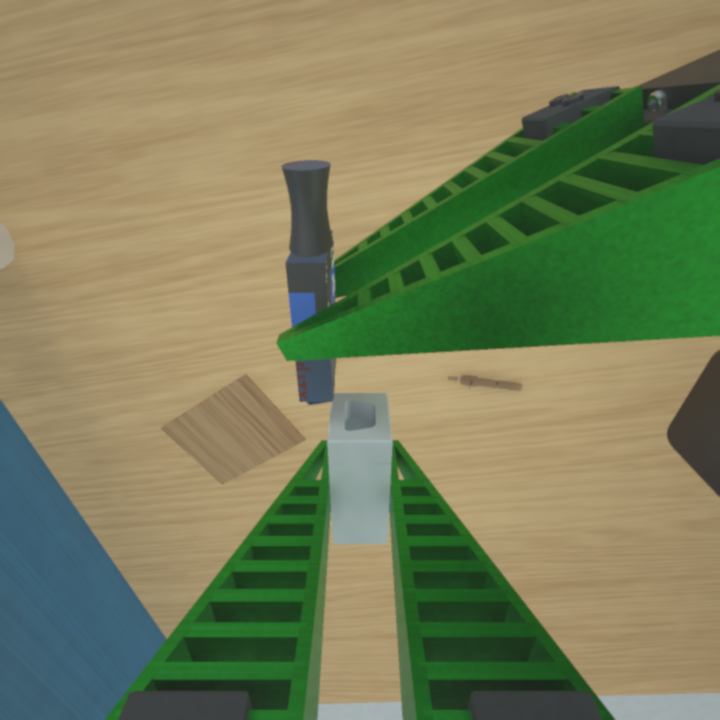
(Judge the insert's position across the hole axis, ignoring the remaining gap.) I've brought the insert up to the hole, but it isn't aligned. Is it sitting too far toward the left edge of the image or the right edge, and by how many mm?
The left edge, 10 mm
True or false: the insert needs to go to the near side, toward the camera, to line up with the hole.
True
